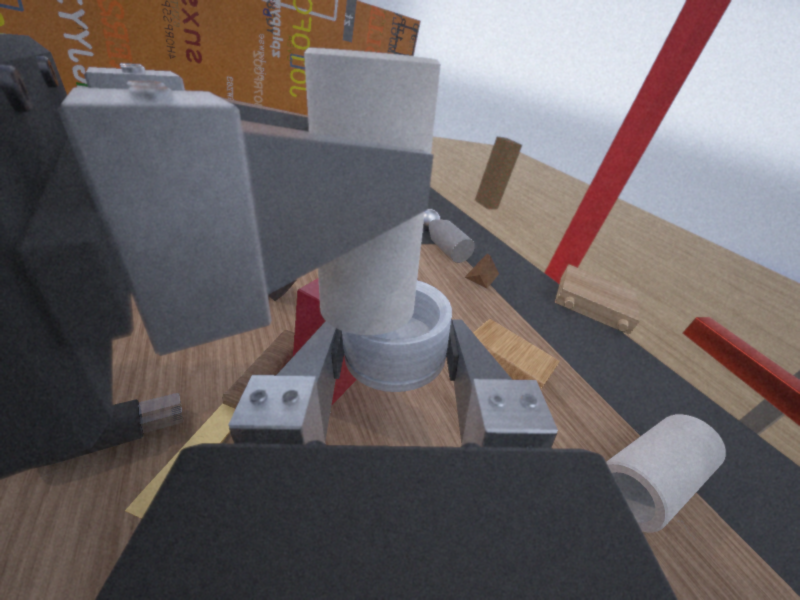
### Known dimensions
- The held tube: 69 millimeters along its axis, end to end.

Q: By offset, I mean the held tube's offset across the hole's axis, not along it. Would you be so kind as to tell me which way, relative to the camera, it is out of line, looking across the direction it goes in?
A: Toward the camera
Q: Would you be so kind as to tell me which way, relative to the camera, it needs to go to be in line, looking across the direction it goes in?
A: Away from the camera
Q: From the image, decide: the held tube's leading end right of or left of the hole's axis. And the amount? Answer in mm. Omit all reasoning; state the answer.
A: 10 mm left
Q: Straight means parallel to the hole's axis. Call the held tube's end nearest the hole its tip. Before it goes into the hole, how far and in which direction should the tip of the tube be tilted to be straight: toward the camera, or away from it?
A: 1.9° away from the camera
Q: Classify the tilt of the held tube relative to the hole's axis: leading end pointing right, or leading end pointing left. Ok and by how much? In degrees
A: 2.8 deg left
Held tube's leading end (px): (367, 305)
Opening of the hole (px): (396, 306)
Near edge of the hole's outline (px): (397, 335)
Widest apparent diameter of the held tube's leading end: 93 px
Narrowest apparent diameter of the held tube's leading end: 52 px
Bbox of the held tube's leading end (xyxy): [320, 282, 413, 335]
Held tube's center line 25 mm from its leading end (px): (369, 235)
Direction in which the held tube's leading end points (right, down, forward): [-0.07, 0.83, 0.55]
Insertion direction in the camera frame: [-0.02, 0.82, 0.58]
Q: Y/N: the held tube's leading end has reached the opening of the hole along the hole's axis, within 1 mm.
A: No
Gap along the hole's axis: 5 mm
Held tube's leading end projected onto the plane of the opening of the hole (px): (368, 317)
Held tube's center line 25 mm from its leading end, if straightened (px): (365, 236)
